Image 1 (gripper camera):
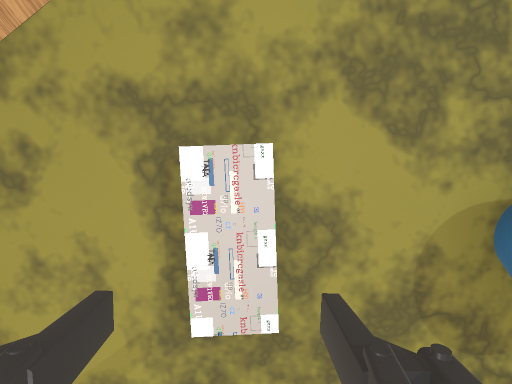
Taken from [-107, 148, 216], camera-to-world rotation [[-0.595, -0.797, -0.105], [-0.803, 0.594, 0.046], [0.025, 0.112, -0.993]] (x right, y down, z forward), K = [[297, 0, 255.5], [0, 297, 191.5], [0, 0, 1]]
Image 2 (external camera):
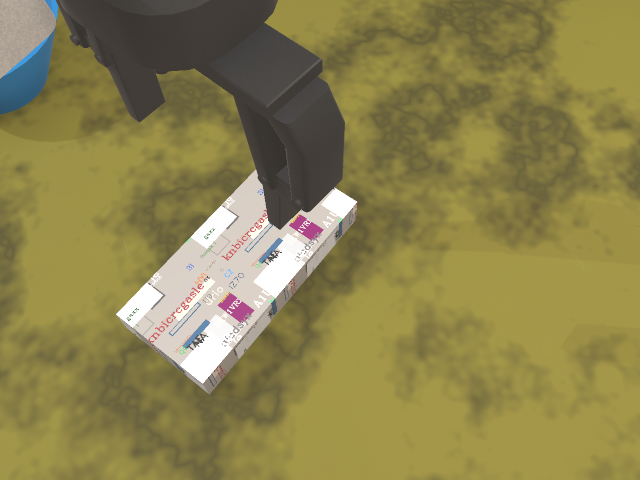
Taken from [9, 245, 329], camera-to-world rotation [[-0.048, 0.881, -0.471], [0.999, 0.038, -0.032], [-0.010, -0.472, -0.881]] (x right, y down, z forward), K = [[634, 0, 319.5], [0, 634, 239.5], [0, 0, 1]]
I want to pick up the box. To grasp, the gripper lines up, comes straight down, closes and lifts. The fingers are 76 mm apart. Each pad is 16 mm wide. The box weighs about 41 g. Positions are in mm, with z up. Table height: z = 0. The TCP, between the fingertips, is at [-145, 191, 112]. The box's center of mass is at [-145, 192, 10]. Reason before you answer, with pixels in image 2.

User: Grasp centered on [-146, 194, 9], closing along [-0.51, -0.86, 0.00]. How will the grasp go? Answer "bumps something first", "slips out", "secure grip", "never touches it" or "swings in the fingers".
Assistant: Open fingertips: [195, 231] and [304, 297]
Their height above the table: 9 mm
Way in: clear.
The fingers overlap it by 12 mm from their tips.
Width at the pads: 61 mm
Once gripped, the pads press on it head-on.
Weight: about 41 g
Center of mass: [244, 263], 2 mm horizontally from the middle of where it's gripped
The pads can hold that.
Answer: secure grip
